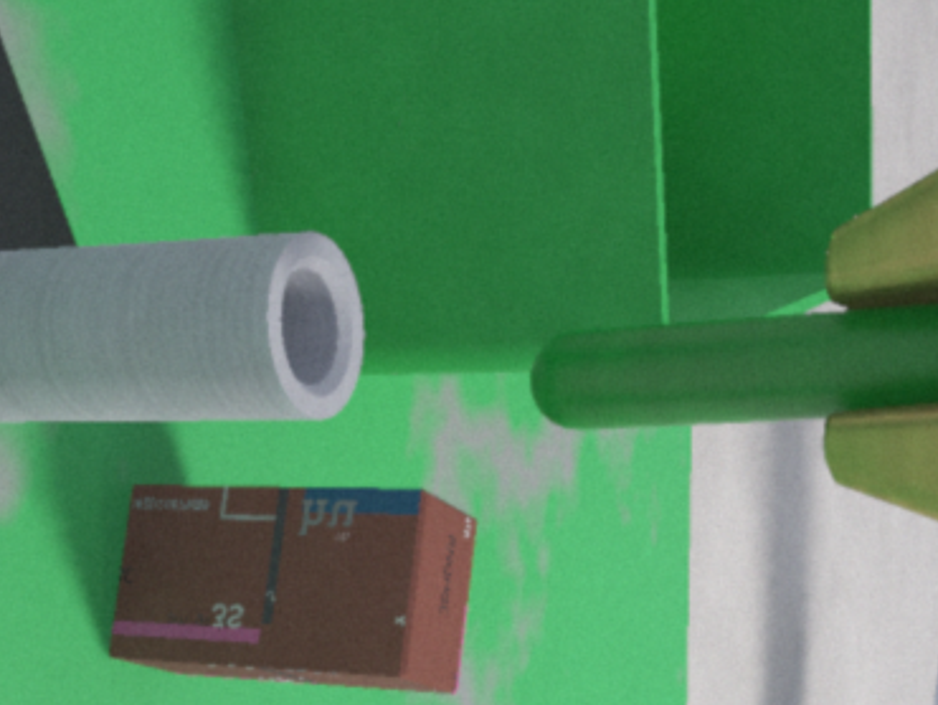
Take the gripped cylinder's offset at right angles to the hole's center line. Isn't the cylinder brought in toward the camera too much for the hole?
No

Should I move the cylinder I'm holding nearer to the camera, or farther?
I should move it nearer.

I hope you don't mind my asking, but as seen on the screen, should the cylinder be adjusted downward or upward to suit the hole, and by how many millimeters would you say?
Upward, 5.3 mm

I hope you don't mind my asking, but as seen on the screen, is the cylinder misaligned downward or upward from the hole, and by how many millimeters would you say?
Downward, 5.3 mm

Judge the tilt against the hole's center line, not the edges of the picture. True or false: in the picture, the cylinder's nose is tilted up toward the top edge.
False
